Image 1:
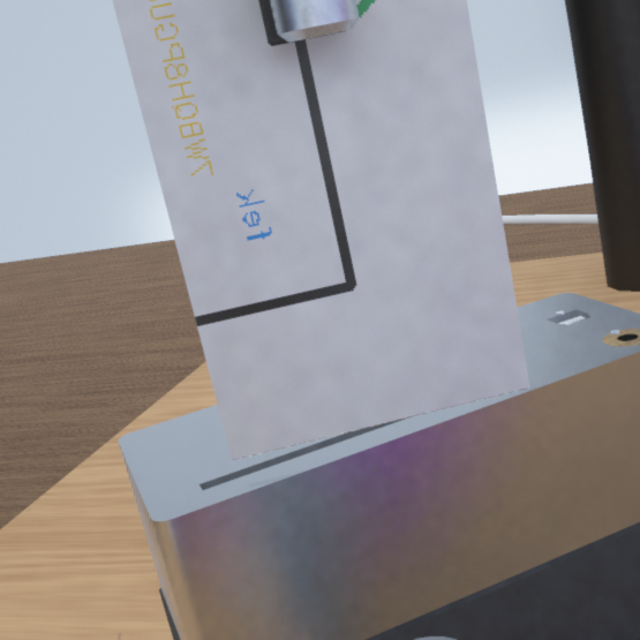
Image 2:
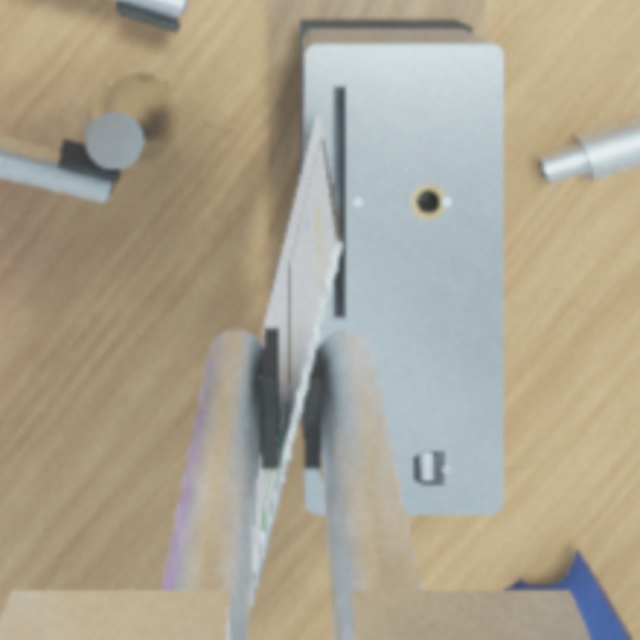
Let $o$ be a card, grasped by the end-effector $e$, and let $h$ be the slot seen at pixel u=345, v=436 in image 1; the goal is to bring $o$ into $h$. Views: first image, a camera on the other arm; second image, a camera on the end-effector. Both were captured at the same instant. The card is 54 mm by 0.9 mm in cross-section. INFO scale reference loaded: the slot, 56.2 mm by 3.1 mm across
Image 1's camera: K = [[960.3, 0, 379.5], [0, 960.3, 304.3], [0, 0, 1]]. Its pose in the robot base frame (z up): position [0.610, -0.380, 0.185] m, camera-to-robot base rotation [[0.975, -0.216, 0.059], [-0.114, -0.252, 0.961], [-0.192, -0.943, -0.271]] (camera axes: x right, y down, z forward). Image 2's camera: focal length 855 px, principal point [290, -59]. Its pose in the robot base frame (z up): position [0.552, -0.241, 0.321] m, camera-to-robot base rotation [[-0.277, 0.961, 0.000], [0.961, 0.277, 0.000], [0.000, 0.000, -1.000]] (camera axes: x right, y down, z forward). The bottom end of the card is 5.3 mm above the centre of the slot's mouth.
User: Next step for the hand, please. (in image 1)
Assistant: Roll the card 14.0° counterclockwise, as seen from its tail end. Shift the card 7 mm left and 10 mm to the far side. Then push it straight in.
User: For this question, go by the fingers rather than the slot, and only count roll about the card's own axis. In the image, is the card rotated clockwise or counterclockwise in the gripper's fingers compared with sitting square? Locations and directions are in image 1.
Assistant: clockwise
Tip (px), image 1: [383, 423]
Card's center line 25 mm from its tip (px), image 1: [354, 288]
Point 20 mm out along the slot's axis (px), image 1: [323, 337]
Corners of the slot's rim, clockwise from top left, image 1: [199, 484], [472, 388], [479, 392], [202, 490]
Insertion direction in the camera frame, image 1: [0.19, 0.94, 0.27]
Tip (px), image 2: [290, 225]
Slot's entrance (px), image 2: [339, 201]
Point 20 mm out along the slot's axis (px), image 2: [345, 229]
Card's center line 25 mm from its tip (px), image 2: [291, 265]
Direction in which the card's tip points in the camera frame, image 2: [0.00, 0.00, 1.00]
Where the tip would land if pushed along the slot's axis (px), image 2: [290, 218]
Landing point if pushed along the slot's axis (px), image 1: [388, 450]
